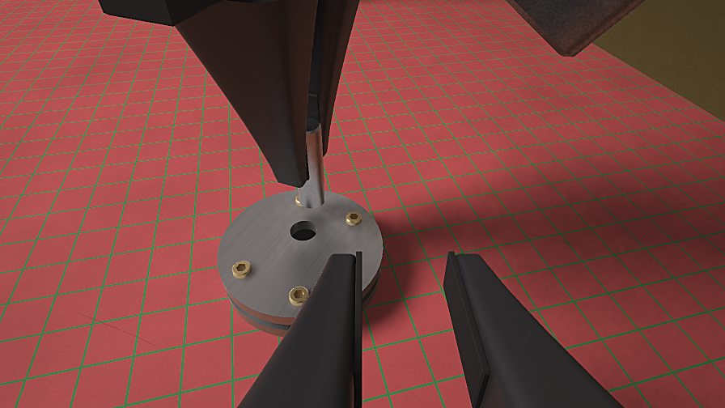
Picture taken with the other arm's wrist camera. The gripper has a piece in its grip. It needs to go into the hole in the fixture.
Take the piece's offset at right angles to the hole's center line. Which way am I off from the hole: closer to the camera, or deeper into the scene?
Deeper into the scene.
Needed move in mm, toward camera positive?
10.2 mm
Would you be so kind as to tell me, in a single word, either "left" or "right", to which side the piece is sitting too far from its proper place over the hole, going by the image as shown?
right
